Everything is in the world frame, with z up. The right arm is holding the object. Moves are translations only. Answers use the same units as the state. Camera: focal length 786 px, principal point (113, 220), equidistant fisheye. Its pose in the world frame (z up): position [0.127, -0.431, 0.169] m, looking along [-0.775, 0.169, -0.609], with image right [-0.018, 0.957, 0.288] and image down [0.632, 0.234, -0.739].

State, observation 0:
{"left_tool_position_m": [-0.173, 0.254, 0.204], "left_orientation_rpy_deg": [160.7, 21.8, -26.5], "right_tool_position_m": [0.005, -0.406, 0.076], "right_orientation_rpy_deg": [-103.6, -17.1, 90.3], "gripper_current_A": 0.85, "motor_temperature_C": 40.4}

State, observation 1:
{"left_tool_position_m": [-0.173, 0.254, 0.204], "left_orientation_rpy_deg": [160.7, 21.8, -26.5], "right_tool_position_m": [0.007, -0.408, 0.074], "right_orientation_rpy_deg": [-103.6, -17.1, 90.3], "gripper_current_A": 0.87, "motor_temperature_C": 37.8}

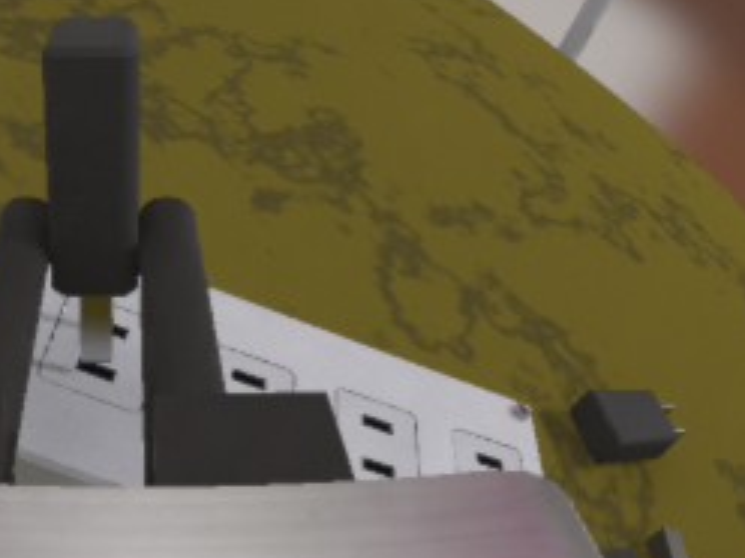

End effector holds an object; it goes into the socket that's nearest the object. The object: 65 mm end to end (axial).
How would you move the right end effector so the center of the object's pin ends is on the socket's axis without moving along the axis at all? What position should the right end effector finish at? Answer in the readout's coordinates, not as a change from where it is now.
[0.006, -0.406, 0.074]
